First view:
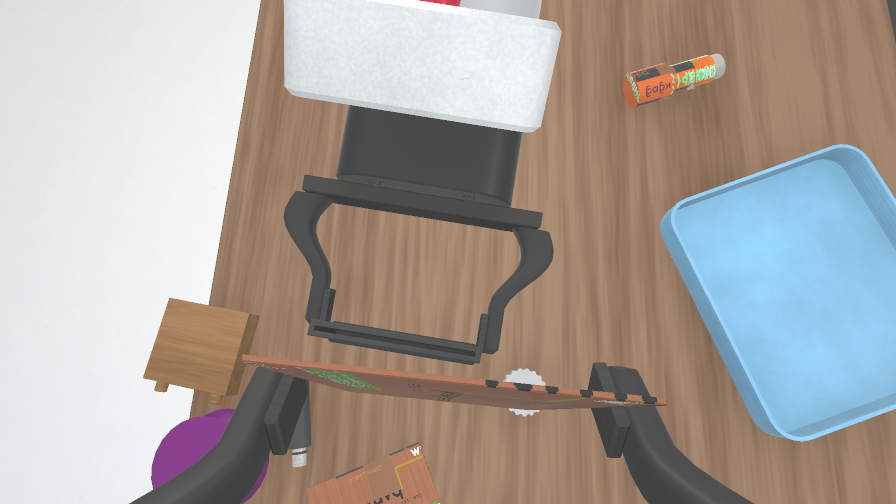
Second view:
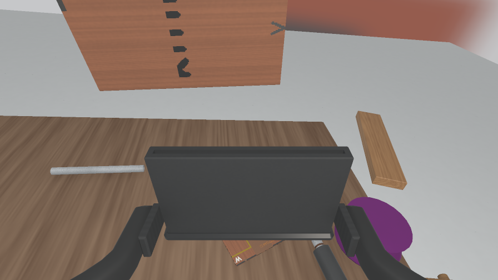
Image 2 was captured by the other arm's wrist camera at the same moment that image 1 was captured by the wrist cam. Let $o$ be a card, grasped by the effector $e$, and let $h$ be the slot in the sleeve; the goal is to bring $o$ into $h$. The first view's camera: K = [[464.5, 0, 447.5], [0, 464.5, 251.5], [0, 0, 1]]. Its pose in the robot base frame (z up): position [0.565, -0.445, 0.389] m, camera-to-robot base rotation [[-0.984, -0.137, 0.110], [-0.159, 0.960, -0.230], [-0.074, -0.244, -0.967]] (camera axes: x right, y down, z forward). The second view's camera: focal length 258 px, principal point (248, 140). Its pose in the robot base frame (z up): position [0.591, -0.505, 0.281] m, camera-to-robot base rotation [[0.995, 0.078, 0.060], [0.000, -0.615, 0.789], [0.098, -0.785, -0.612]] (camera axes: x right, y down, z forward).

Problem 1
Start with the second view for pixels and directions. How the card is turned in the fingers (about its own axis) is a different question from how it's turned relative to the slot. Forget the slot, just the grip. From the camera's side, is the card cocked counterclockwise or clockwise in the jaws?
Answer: clockwise
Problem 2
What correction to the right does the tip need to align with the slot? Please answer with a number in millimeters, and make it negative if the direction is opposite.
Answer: 15.3
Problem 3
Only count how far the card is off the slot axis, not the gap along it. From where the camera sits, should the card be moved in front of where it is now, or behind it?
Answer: in front
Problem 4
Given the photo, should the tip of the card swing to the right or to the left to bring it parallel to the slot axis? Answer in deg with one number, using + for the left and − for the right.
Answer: 1
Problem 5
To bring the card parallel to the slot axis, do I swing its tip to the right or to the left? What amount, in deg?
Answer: 1° left
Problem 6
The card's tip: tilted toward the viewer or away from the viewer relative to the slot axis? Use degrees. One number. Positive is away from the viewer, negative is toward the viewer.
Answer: 7
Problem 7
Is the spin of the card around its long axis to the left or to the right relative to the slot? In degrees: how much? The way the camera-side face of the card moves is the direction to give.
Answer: 3° right
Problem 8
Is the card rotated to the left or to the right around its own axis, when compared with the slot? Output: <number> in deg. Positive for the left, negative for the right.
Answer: -3
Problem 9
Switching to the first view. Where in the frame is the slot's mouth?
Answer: (394, 340)
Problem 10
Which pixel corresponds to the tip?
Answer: (438, 399)
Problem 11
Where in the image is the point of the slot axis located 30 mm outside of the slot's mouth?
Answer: (384, 338)
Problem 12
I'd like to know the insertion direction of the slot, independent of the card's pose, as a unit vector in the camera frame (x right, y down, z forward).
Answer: [-0.02, 0.21, 0.98]
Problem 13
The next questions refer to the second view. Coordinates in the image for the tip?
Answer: (191, 87)
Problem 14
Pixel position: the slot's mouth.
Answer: (249, 151)
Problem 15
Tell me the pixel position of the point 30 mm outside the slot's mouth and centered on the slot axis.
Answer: (249, 44)
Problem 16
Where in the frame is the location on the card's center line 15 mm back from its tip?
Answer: (182, 38)
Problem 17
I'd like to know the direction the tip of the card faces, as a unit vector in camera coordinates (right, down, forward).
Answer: [0.00, 0.72, 0.69]
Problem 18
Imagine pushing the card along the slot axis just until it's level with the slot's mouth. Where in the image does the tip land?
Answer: (196, 123)
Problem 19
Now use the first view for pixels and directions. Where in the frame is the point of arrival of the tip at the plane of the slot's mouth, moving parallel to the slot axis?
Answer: (438, 395)
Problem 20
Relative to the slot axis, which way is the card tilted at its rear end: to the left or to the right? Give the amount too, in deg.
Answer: 1° right
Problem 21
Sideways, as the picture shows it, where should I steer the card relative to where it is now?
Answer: Further left
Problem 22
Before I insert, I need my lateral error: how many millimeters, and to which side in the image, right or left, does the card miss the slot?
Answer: 14.9 mm, right
